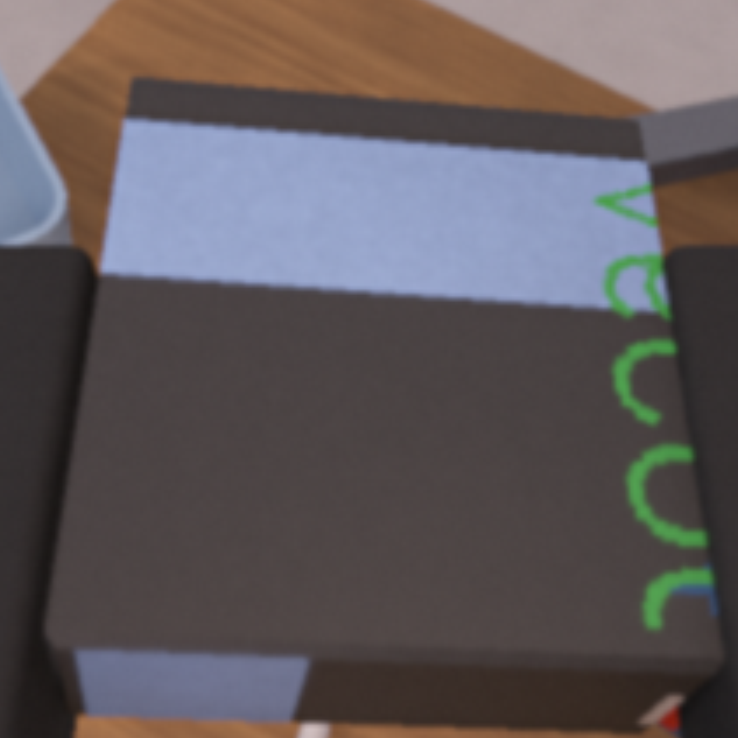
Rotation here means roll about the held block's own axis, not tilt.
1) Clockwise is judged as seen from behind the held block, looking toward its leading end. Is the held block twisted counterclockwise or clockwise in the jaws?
Clockwise
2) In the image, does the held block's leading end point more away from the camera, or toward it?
Away
